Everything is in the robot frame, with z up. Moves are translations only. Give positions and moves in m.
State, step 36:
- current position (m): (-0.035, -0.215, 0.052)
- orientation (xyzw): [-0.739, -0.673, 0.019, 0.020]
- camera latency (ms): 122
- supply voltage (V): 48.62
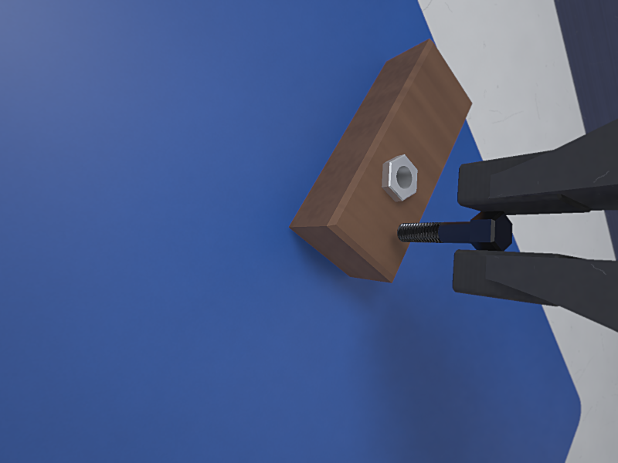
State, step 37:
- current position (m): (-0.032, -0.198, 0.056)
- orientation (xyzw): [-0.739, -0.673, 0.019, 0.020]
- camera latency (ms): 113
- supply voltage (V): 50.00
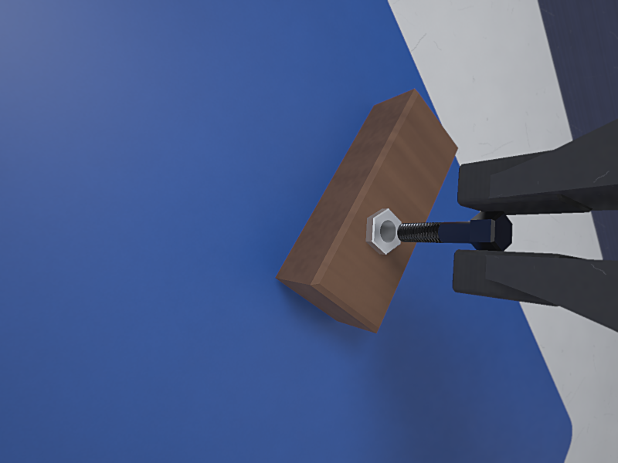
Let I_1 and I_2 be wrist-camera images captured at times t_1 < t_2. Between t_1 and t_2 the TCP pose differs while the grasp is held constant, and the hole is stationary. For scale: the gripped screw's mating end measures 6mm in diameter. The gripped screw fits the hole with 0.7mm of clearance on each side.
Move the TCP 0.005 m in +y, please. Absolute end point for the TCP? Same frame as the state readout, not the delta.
(-0.032, -0.193, 0.056)

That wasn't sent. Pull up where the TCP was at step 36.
(-0.035, -0.215, 0.052)
